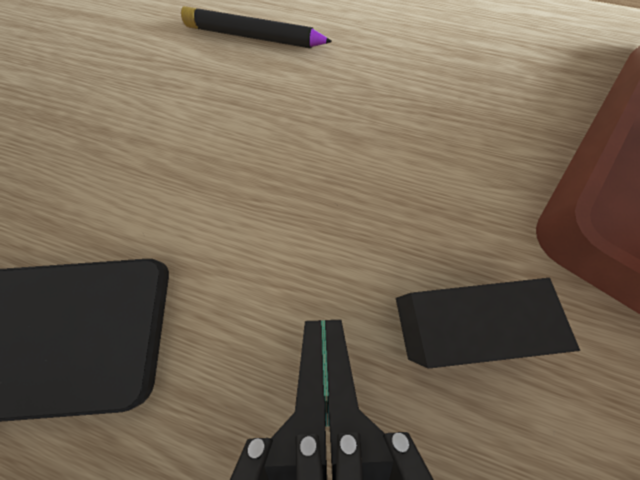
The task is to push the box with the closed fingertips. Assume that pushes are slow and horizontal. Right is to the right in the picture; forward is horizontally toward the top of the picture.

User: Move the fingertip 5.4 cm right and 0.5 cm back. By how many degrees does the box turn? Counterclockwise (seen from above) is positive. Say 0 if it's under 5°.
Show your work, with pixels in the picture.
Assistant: The push goes from (323, 335) to (434, 345).
In the picture, it goes mostly right.
The center of mass is at (475, 320).
The push's line passes below the center of mass.
Pushing right, below the center of mass, turns it counterclockwise.
Answer: 6

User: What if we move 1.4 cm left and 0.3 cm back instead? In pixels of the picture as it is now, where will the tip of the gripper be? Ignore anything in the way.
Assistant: (294, 341)
